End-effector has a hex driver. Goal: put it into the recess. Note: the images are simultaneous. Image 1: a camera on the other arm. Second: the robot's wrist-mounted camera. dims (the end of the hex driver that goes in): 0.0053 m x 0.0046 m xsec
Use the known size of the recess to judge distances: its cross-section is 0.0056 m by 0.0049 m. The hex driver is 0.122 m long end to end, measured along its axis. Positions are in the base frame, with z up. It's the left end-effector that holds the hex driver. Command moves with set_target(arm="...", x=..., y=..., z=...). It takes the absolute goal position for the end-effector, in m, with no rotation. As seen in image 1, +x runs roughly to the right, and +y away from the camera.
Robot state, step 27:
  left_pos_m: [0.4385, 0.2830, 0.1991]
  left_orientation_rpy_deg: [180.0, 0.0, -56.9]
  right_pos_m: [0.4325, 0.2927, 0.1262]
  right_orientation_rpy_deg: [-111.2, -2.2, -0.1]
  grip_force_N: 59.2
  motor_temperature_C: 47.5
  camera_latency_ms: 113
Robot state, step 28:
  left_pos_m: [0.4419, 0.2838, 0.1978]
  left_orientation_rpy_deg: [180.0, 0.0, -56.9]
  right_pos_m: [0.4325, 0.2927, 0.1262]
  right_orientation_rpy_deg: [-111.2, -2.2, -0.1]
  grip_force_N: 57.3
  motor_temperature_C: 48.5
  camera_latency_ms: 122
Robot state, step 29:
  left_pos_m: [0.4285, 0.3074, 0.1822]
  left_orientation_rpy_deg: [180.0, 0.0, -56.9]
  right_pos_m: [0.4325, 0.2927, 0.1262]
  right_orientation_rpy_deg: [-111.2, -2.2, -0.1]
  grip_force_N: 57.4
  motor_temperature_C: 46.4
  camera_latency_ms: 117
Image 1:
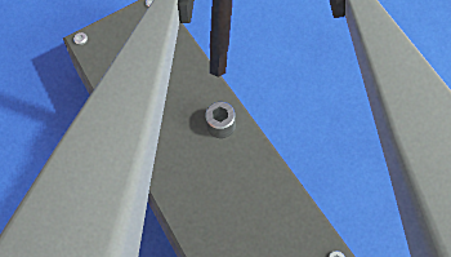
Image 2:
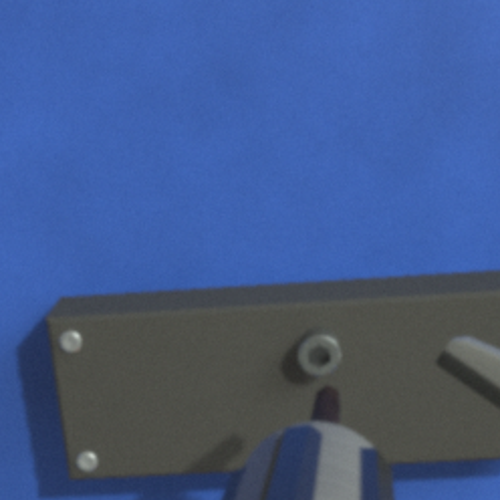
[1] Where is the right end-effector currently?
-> [0.4325, 0.2927, 0.1262]
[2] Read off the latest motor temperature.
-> 46.4 C
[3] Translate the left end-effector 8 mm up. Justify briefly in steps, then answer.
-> Now at [0.4285, 0.3074, 0.1822]
Move by [0.0000, 0.0000, 0.0080]
x: 0.4285 + 0.0000 = 0.4285
y: 0.3074 + 0.0000 = 0.3074
z: 0.1822 + 0.0080 = 0.1902
Answer: set_target(arm="left", x=0.4285, y=0.3074, z=0.1902)
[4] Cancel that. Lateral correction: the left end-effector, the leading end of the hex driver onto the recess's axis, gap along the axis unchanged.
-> set_target(arm="left", x=0.4282, y=0.3082, z=0.1822)
